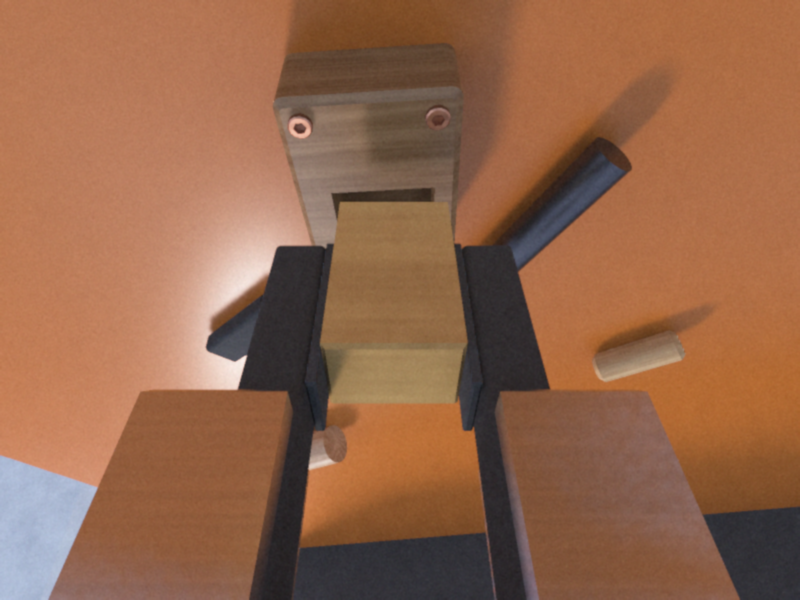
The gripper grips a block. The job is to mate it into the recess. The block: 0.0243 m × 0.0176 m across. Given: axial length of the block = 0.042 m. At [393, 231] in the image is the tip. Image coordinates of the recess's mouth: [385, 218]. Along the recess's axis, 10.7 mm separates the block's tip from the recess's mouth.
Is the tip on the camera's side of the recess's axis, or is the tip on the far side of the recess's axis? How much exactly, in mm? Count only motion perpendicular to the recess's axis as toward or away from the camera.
5.9 mm to the camera's side
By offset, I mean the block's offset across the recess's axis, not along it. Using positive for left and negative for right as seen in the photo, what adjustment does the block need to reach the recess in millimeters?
+2.1 mm
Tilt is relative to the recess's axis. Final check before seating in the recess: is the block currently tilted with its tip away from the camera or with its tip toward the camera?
It is tilted with its tip 8° away from the camera.
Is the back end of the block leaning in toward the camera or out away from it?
toward
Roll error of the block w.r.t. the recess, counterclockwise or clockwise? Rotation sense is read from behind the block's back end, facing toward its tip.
clockwise
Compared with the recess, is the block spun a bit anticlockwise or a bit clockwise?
clockwise
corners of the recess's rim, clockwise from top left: [331, 193], [434, 187], [434, 241], [342, 245]
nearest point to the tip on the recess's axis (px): [385, 248]
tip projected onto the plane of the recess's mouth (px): [393, 201]
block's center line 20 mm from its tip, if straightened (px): [395, 298]
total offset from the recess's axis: 6.2 mm
